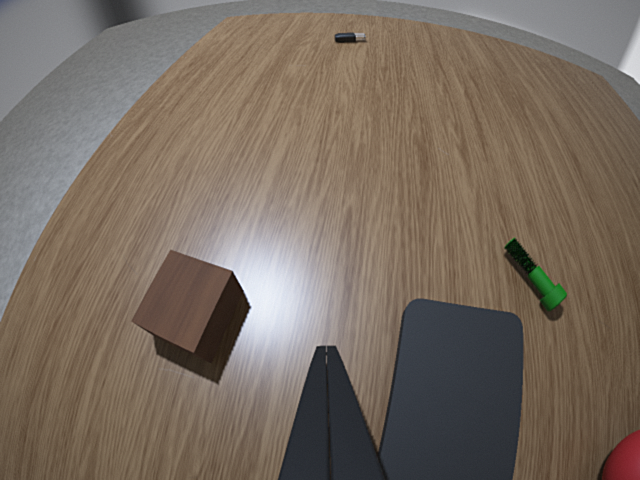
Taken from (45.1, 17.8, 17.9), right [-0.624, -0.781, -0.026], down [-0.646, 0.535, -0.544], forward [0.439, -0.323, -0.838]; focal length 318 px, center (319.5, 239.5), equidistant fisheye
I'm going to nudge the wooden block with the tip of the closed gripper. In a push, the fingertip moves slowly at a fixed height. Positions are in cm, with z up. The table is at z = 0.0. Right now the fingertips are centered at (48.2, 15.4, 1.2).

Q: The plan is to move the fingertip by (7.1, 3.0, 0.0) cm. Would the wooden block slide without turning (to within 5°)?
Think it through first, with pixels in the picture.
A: The push goes from (326, 350) to (213, 287).
In the picture, it goes mostly left.
The center of mass is at (188, 305).
The push's line passes above the center of mass.
Pushing left, above the center of mass, turns it counterclockwise.
Answer: No.
